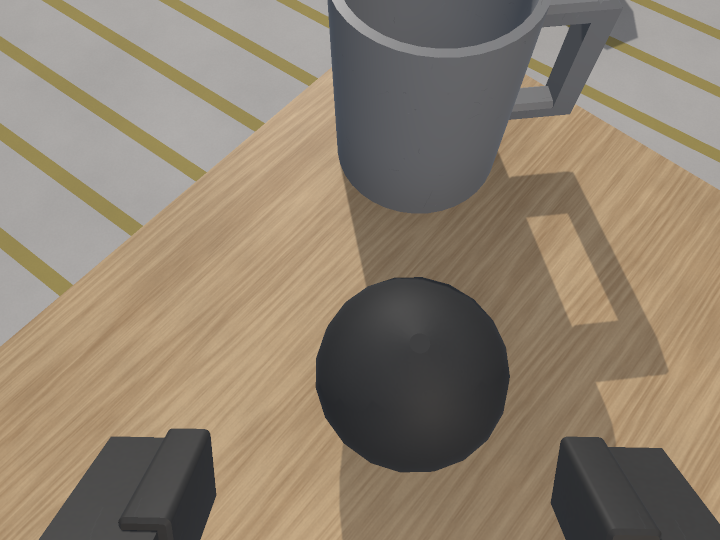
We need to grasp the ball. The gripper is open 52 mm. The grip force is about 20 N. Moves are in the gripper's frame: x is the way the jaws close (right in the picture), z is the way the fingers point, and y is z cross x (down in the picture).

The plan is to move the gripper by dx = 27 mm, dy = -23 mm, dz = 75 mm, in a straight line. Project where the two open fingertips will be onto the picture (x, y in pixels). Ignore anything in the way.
(383, 204) and (580, 207)

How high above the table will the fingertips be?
78 mm

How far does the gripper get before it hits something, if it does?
All the way

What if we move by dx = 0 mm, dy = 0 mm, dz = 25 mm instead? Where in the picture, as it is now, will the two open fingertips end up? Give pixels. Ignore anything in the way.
(248, 377) and (514, 382)

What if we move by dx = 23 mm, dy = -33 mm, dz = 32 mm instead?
(369, 208) and (649, 212)

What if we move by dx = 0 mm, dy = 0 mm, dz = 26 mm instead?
(249, 374) and (513, 380)

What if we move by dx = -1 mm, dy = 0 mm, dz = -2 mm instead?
(202, 472) and (550, 479)
